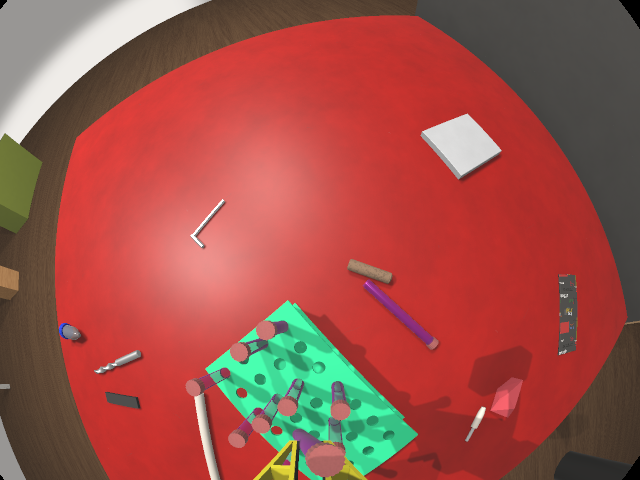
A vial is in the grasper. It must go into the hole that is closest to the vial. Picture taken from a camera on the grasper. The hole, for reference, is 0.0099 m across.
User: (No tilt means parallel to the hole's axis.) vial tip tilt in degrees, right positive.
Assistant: -5.2

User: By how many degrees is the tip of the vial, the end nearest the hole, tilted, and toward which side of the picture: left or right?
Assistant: 5.2° to the left

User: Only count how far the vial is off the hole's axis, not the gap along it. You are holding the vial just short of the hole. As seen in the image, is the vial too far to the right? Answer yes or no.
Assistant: Yes

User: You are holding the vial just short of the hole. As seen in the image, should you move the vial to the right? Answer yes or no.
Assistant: No

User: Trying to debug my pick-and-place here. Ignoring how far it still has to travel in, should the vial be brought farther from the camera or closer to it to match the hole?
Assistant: Farther

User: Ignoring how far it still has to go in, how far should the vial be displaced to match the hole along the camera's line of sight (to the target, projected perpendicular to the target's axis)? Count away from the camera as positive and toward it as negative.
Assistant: +5 mm

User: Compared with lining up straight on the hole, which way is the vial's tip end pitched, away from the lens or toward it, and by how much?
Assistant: Away from the lens, 24.9°
